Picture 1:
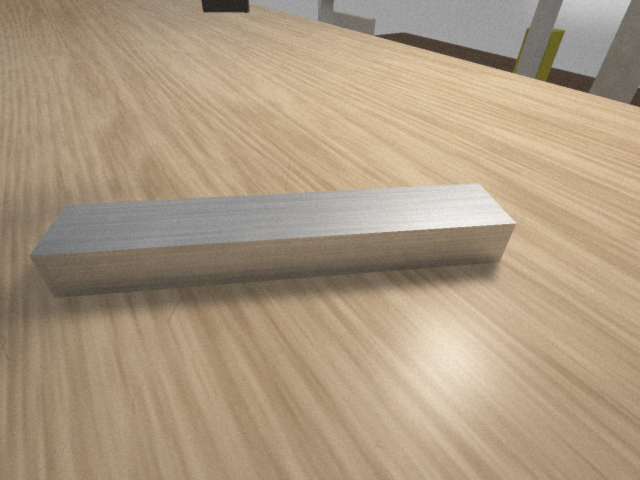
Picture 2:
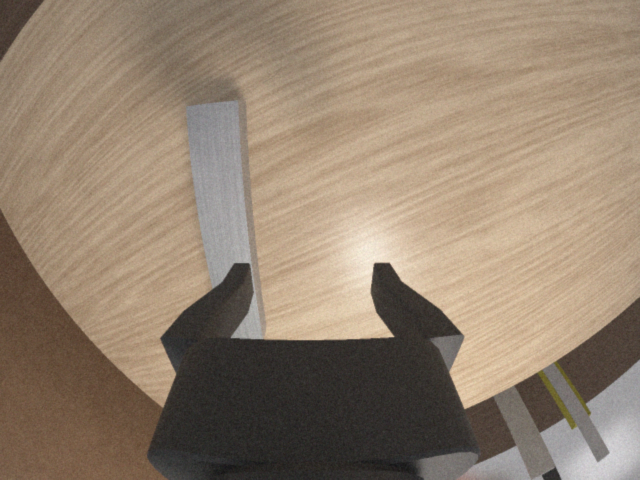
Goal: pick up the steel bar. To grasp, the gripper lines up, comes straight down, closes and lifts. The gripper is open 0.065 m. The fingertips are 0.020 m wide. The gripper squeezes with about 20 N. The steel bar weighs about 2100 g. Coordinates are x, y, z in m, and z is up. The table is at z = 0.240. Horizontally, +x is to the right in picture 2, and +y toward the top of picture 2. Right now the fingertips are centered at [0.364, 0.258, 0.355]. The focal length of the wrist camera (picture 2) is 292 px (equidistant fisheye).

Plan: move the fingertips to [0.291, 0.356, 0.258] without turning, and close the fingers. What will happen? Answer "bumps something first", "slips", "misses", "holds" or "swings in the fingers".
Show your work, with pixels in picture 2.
Open fingertips: [180, 103] and [258, 95]
Their height above the table: 0.018 m
Way in: clear.
The fingers overlap it by 0.010 m from their tips.
Width at the pads: 0.041 m
Once gripped, the pads press on it head-on.
Weight: about 2100 g
Center of mass: [229, 237], 0.115 m horizontally from the middle of where it's gripped
That's more twist than the pads can resist.
Answer: swings in the fingers
